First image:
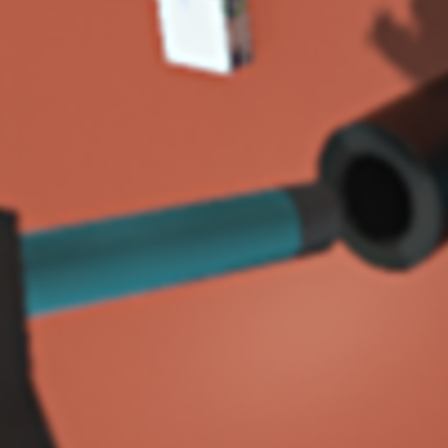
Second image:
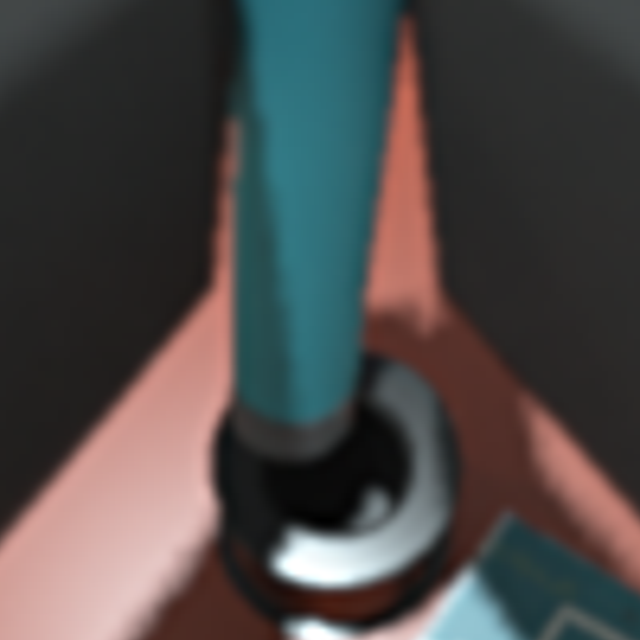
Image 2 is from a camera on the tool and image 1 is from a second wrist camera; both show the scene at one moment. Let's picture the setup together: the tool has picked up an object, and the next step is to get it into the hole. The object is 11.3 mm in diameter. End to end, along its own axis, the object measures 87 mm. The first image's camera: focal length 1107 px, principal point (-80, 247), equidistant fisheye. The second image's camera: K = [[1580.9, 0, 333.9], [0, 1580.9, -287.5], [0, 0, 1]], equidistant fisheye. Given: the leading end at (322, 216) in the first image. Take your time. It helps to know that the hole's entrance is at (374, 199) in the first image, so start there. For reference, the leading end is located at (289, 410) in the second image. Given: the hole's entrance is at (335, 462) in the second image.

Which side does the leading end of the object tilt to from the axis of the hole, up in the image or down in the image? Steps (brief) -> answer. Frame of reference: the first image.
Leading end at (322, 216)
30 mm back along its center line: (155, 249)
If it were straight, that would be at (181, 295)
The difference has a component of 53.3 px up in the image
At about 7.27 px/mm, that's 53.3 / 7.27 = 7.3 mm
Its back end leans asin(7.3 / 30) = 14° that way, so its leading end points down in the image
So: down

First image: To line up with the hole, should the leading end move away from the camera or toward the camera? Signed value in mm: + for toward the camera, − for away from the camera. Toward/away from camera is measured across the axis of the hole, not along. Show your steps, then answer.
Leading end at (322, 216), hole at (374, 199)
Gap along the axis ≈ 6.1 mm
Pushed straight in, it lands at (346, 201)
Its miss has a component of 25.0 px away from the camera
Scale that way ≈ 4.53 px/mm
Offset = 25.0 / 4.53 = 5.5 mm
So: 5.5

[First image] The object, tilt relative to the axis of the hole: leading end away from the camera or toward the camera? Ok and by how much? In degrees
3° toward

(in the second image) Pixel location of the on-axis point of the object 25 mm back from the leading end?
(300, 271)

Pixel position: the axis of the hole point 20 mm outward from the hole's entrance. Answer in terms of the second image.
(336, 418)

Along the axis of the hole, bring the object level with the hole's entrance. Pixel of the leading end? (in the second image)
(290, 423)

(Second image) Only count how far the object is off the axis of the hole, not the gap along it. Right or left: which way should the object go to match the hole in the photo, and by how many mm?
Right, 4.3 mm

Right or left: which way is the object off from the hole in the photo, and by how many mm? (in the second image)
Left, 4.3 mm
